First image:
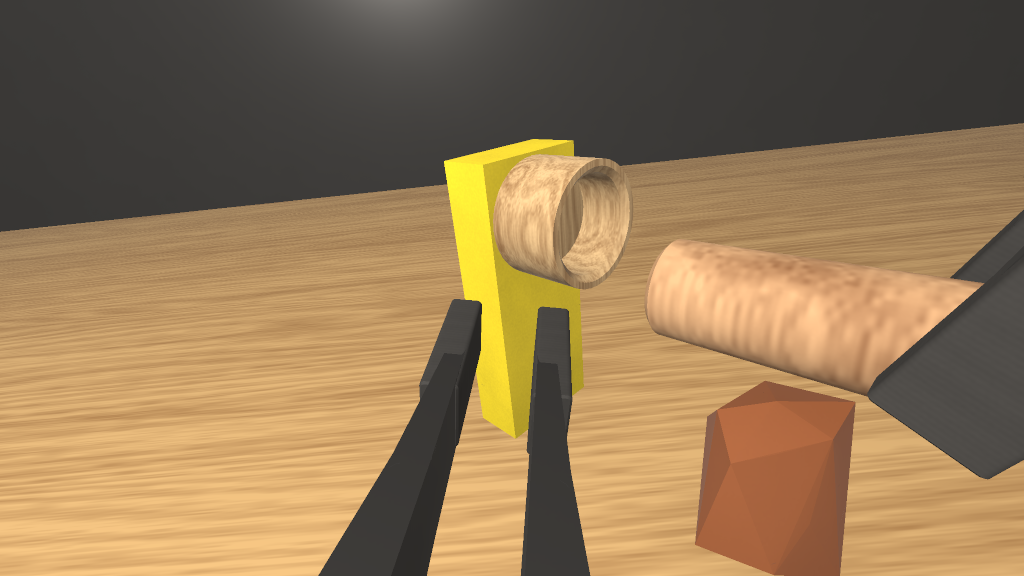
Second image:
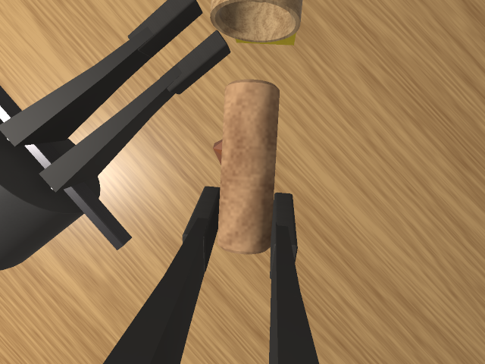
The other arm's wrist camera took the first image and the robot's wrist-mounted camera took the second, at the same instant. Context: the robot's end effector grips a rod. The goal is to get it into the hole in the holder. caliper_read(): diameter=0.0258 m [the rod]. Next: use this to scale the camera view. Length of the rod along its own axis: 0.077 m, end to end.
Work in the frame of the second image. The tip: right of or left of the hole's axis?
Right
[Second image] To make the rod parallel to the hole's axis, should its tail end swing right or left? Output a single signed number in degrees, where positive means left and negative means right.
+2
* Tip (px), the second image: x=252, y=86
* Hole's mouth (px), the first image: x=596, y=225
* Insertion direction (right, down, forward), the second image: [0.08, -0.99, -0.07]
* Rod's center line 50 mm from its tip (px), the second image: x=246, y=192
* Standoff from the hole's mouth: 23 mm
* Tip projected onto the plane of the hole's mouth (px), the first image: x=597, y=268
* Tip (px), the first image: x=666, y=286
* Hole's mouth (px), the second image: x=255, y=23
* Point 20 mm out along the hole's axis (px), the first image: x=659, y=237
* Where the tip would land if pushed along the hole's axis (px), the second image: x=256, y=37
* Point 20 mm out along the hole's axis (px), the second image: x=251, y=72
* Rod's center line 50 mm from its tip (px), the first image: x=904, y=338
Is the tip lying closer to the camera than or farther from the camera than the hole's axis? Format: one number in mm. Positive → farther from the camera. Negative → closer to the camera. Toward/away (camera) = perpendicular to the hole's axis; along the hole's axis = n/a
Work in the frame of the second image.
+13
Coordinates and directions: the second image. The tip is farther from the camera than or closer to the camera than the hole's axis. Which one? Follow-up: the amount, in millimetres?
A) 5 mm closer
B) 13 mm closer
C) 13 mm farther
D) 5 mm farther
C
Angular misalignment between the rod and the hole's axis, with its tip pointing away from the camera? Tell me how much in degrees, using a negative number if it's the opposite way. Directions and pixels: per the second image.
+1
